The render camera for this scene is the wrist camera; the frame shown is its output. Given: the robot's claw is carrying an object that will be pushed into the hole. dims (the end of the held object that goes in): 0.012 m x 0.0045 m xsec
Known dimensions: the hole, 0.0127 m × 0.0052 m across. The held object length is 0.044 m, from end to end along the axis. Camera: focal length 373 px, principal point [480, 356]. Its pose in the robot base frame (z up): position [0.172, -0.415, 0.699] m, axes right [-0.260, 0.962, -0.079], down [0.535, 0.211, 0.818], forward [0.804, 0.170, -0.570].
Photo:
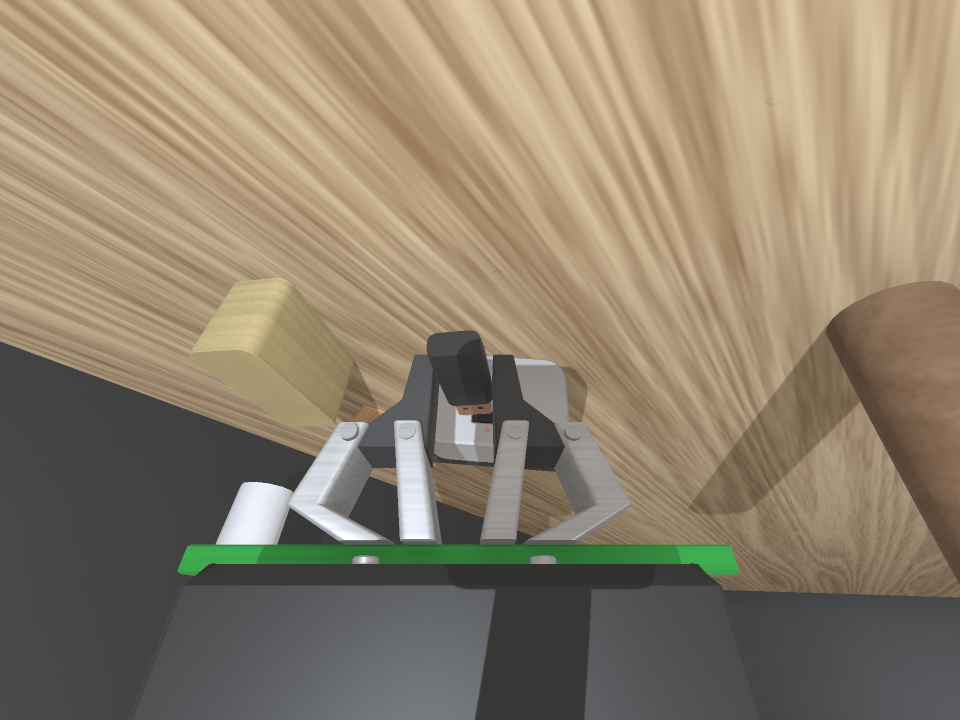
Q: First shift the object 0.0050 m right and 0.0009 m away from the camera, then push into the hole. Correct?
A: No. Tilt the object's tail end 7 deg right and 3 deg away from the camera, pivoting on its tip. Turn it 5 deg clockwise, as seen from its tail end. Then make that move, and guide it straight in.

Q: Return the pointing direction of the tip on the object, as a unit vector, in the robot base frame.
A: [0.92, 0.38, -0.05]

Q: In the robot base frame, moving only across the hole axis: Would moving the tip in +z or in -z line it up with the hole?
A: -z

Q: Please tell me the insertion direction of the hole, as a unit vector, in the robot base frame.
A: [0.97, 0.26, 0.00]
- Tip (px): [475, 409]
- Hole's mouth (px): [488, 417]
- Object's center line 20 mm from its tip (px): [466, 383]
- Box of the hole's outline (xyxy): [471, 410, 504, 424]
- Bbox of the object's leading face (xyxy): [459, 402, 491, 415]
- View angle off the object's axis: 26 deg
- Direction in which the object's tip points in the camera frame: [0.13, 0.53, 0.84]
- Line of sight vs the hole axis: 26 deg
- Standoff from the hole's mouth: 0.0088 m
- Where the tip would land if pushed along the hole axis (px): [475, 419]
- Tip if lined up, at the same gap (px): [488, 407]
